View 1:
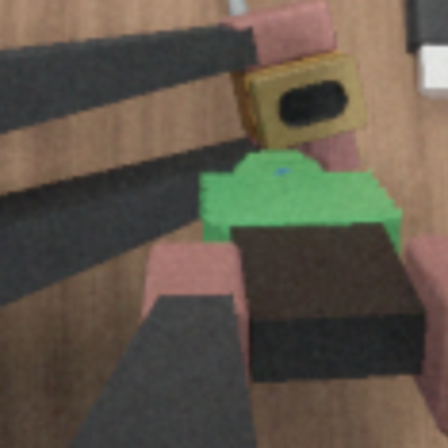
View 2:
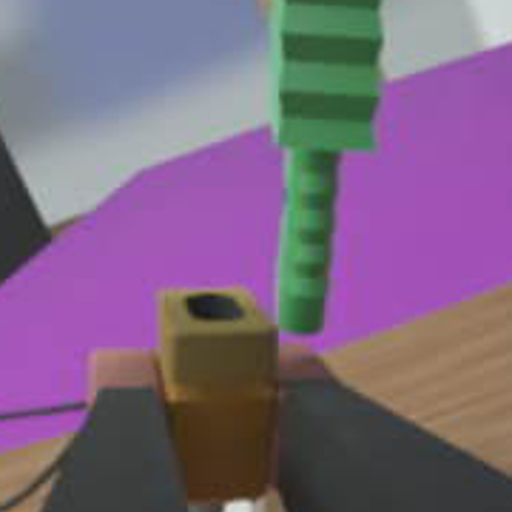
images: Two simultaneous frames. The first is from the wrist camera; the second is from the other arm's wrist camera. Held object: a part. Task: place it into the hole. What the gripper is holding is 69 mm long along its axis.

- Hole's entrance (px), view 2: (213, 306)
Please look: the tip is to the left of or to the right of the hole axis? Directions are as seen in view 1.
Left
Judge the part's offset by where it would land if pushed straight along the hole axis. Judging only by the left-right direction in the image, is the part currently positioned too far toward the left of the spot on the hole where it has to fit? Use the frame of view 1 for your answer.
Yes
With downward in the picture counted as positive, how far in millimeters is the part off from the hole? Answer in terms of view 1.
+10.0 mm
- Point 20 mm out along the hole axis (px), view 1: (350, 123)
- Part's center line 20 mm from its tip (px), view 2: (312, 136)
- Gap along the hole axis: 1.4 mm
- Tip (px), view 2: (298, 314)
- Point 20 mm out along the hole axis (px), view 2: (215, 142)
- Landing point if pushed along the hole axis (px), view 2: (297, 326)
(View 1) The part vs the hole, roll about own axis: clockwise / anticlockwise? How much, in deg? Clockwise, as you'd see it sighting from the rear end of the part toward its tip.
12° clockwise
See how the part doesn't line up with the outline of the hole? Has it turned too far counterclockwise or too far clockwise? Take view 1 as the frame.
clockwise
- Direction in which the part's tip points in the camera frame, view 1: [-0.05, -0.19, 0.98]
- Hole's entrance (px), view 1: (312, 104)
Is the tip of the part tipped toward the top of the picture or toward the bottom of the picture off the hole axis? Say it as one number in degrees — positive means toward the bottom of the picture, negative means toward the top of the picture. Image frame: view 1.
-2
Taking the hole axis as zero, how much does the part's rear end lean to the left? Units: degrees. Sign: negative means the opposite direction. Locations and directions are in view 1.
+9
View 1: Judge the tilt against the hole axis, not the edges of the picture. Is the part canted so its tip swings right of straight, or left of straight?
Right
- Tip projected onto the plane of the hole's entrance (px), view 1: (272, 164)
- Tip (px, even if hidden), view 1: (274, 166)
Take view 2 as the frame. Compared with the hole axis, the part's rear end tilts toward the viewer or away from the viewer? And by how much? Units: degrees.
9° toward
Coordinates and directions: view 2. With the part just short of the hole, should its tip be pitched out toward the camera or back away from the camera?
Out toward the camera
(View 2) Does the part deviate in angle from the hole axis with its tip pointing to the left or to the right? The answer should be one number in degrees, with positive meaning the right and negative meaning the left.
-2
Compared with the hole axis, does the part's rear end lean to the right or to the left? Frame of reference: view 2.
Right
